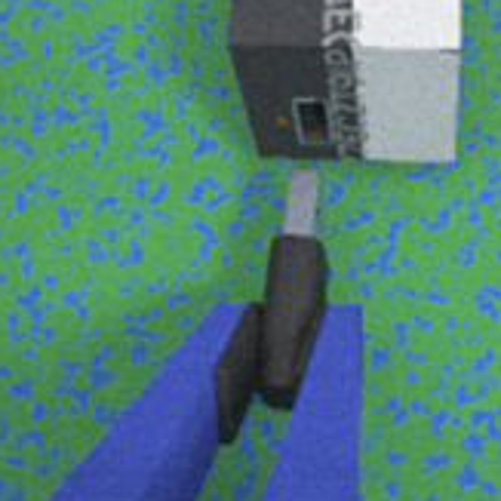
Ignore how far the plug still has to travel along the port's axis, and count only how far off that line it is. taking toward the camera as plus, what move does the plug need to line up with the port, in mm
+3.5 mm
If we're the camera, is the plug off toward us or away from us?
away from us
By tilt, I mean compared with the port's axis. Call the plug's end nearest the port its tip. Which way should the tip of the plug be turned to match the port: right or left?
Left
